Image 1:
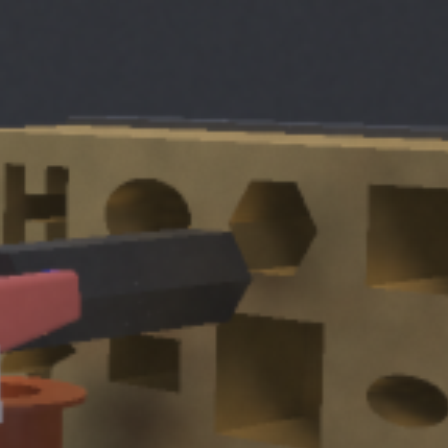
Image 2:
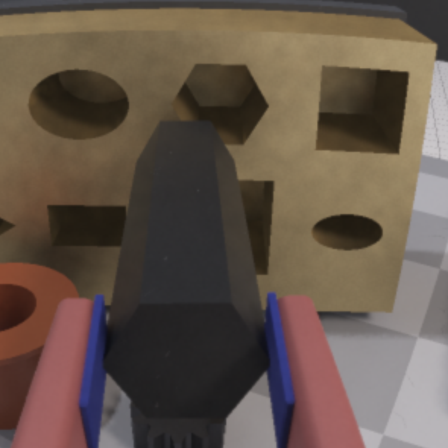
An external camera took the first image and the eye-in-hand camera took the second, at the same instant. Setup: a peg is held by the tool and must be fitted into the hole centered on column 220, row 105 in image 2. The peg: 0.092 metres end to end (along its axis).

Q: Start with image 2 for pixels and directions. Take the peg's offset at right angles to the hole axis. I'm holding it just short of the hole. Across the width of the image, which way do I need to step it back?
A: To the right.

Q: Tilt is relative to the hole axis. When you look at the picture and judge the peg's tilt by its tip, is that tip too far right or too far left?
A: The tip is too far left.

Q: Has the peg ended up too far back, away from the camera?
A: Yes

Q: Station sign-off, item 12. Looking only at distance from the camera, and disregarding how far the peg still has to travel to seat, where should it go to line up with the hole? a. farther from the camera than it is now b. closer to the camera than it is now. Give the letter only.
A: b

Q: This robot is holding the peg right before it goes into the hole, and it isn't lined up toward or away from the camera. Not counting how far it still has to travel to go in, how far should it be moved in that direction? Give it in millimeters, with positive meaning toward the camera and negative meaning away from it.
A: +13.5 mm
